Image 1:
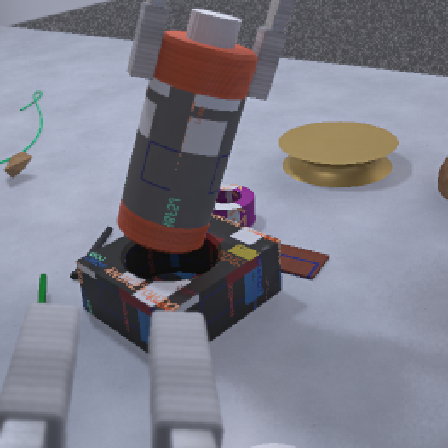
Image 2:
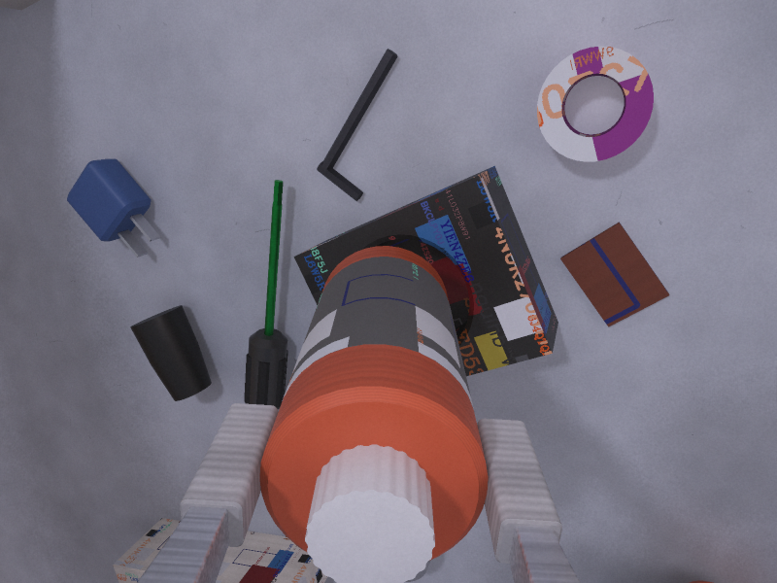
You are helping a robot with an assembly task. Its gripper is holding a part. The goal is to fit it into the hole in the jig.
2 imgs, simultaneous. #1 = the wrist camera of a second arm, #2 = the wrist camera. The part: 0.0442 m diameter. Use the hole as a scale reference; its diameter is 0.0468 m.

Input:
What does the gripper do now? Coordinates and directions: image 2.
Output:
Swing the part's rear end 19.2° left, pivoting on its leading end. Move the part 4.1 mm right and 2.4 mm down in the image. Then guide it straight in.
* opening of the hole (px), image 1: (170, 252)
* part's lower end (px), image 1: (159, 232)
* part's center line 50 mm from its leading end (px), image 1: (184, 137)
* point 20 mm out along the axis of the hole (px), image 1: (167, 217)
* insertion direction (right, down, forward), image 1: [0.12, 0.91, 0.41]
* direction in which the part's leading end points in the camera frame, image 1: [-0.21, 0.91, 0.35]
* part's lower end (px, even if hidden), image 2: (384, 304)
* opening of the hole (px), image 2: (405, 302)
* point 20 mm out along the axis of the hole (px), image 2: (387, 321)
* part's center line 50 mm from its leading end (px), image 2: (380, 375)
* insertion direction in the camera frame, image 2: [0.35, -0.31, 0.89]
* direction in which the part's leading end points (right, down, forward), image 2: [0.02, -0.35, 0.93]
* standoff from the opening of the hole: 11.3 mm
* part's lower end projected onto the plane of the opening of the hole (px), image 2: (395, 294)
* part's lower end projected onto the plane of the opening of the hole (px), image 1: (161, 252)
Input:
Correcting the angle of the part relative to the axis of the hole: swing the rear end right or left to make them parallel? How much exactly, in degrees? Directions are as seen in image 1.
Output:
left, 19.0°
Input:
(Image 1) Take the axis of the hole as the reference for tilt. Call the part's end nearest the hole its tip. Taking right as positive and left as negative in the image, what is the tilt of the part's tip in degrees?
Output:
-19.0°
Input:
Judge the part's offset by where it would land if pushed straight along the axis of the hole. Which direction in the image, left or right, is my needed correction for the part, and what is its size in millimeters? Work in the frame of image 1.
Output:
Right, 4.6 mm
